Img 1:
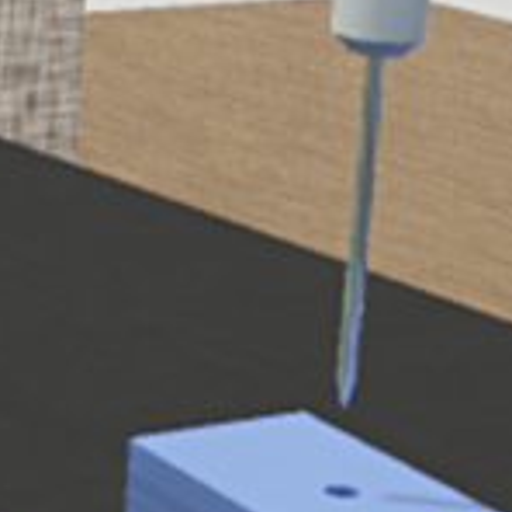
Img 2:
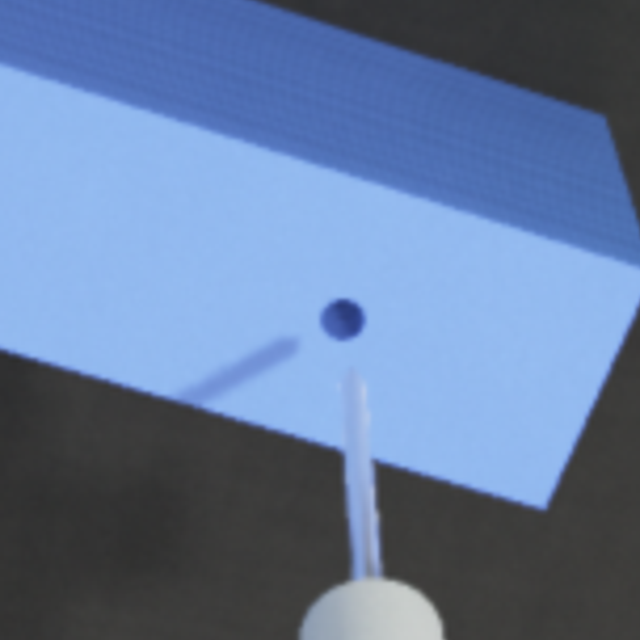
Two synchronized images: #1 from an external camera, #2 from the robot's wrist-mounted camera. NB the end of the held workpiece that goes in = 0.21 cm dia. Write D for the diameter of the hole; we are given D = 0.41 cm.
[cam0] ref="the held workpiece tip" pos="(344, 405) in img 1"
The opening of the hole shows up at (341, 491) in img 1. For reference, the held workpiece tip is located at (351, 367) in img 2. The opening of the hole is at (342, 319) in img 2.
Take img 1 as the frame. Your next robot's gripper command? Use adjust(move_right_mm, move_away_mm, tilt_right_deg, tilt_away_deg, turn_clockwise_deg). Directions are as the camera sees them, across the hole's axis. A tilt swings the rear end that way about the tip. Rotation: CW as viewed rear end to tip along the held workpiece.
adjust(0.6, 0.3, 0, 0, 0)

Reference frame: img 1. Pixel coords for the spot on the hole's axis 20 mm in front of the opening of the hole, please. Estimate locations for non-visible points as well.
(357, 322)

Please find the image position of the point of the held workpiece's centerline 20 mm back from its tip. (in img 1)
(360, 231)

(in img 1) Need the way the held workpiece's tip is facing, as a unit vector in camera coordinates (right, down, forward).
[-0.07, 0.95, 0.32]

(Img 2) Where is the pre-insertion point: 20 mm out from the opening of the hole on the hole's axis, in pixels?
(350, 428)

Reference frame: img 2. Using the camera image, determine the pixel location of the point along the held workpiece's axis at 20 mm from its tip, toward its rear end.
(359, 485)

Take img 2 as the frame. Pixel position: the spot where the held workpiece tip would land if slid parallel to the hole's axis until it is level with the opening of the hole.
(347, 313)

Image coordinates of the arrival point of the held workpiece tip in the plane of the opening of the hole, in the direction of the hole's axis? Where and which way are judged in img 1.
(335, 491)
